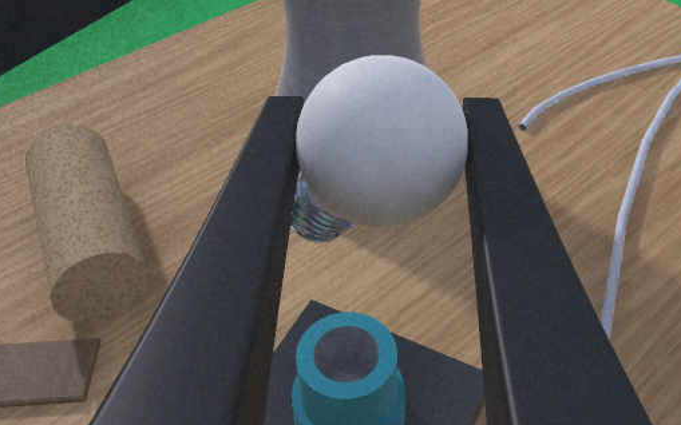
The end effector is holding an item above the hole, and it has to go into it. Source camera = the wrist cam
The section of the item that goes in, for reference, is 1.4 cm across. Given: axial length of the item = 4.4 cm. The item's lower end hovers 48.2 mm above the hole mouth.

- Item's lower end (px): [316, 209]
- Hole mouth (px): [346, 353]
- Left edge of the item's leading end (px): [282, 207]
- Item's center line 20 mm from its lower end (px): [356, 167]
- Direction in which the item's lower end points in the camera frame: [-0.41, 0.48, 0.78]
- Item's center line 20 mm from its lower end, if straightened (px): [310, 127]
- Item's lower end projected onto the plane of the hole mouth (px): [327, 362]
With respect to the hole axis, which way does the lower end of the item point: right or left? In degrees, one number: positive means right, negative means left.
-22
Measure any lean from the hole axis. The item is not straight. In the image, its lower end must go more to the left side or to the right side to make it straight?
right
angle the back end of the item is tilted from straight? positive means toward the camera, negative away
+25°
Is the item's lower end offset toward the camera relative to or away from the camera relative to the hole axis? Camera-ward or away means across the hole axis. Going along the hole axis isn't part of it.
Toward
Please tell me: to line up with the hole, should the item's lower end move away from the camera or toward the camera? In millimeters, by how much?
Away, 2.0 mm
